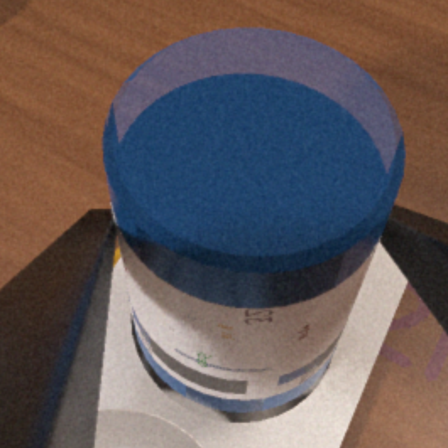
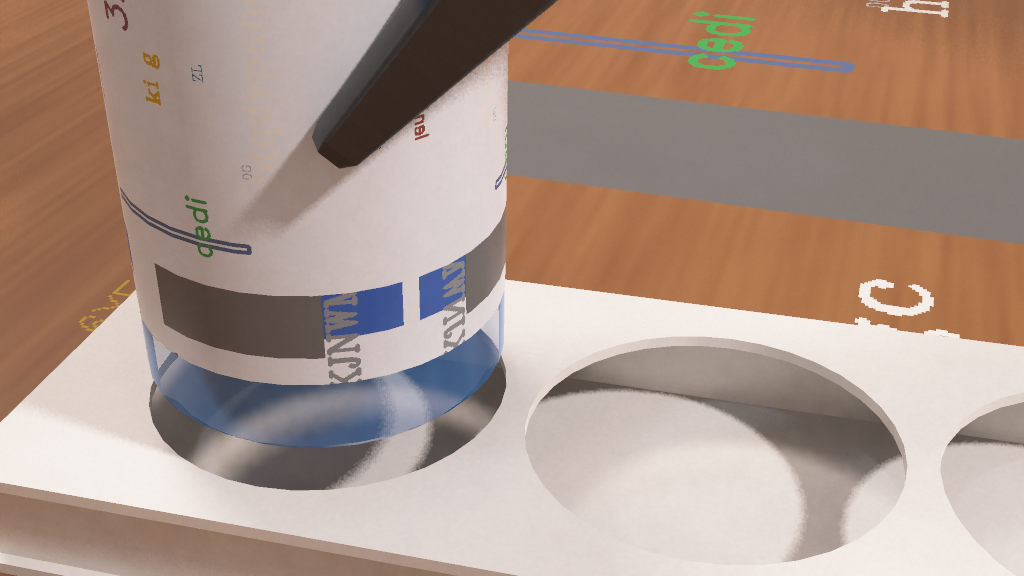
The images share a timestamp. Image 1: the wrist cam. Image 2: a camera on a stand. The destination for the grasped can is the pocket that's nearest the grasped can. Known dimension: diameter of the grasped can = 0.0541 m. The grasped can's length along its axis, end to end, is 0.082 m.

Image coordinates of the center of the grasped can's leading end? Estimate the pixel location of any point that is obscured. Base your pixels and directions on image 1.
(235, 309)
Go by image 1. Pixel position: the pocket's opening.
(232, 317)
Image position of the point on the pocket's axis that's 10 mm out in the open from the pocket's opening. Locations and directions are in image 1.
(235, 302)
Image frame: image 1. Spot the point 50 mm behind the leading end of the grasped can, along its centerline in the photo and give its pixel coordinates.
(243, 217)
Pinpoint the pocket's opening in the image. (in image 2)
(330, 378)
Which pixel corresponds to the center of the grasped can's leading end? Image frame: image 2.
(329, 344)
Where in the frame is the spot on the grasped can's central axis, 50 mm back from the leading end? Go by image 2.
(306, 38)
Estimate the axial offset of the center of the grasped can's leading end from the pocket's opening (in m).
0.0061 m
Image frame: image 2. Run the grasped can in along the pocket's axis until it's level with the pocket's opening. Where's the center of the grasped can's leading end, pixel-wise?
(332, 377)
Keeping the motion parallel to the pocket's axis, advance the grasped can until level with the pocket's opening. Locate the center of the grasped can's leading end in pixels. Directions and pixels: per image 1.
(233, 318)
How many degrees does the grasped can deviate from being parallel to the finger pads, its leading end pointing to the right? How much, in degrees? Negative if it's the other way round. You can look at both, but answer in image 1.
2
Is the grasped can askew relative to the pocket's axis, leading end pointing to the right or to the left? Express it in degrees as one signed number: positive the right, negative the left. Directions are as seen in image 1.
2
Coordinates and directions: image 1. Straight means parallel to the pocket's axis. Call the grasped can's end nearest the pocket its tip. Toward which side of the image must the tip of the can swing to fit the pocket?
Left
